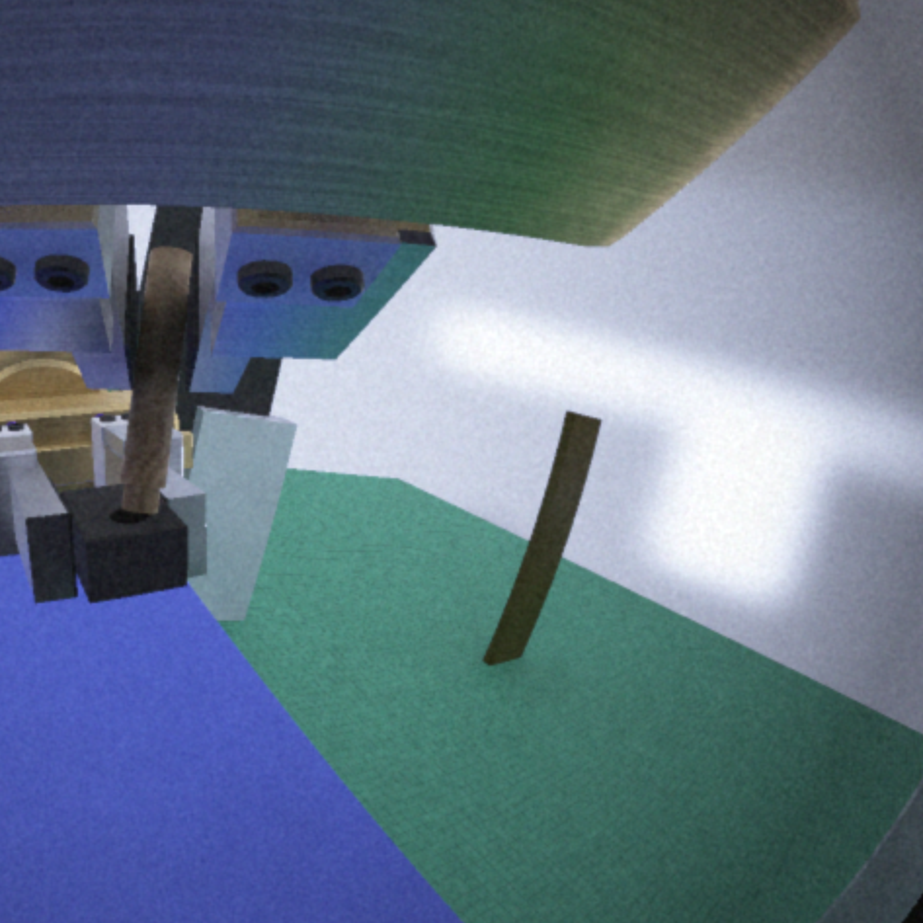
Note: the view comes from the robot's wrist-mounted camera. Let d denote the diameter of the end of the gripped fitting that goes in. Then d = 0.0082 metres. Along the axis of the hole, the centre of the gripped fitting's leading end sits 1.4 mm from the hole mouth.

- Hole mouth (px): (129, 515)
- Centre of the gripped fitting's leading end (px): (139, 511)
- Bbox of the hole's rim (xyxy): [110, 507, 148, 523]
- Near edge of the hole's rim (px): (129, 523)
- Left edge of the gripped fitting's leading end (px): (122, 508)
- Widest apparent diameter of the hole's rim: 38 px
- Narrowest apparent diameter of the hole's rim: 16 px
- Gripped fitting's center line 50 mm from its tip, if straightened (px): (135, 286)
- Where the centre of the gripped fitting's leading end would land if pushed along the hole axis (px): (139, 516)

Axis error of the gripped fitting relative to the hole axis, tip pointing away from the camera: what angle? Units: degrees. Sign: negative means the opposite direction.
-18

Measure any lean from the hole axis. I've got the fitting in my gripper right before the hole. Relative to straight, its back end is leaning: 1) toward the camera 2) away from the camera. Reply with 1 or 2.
2

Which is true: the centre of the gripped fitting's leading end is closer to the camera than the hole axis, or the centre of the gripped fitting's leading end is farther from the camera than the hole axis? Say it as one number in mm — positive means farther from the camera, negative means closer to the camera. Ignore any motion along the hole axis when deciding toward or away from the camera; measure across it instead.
-1.0
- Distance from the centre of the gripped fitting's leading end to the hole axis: 2.5 mm
